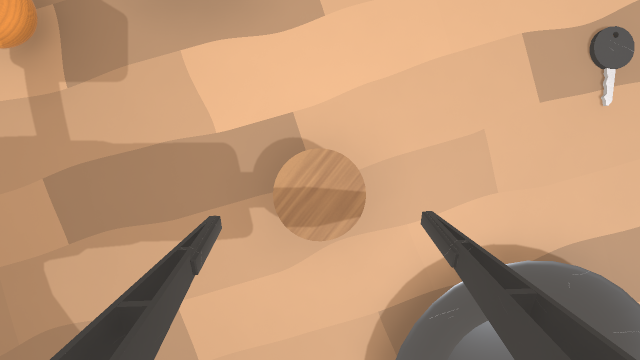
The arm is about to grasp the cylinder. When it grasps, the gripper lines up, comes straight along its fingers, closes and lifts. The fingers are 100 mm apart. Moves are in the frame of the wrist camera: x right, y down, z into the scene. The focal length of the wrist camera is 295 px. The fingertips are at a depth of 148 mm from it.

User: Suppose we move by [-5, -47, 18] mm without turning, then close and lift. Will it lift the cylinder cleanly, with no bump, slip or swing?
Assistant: No
